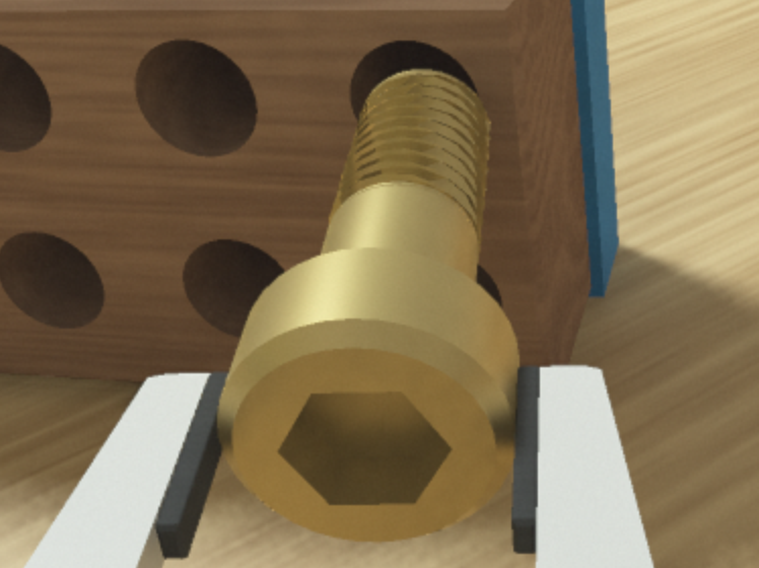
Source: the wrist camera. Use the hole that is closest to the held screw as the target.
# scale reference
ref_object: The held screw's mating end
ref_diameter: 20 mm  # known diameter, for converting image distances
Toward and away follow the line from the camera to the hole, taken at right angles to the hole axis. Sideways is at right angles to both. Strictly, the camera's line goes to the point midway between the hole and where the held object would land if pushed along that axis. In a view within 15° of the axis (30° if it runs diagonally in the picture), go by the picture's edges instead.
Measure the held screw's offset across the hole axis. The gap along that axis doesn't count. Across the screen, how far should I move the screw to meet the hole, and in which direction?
3.2 mm to the left
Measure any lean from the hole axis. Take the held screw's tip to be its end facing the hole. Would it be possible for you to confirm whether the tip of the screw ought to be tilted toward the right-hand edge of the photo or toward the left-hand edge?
It ought to be tilted toward the right-hand edge.
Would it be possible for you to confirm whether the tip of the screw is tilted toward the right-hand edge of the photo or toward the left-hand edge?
It is tilted toward the left-hand edge.
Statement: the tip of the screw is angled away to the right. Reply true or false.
false
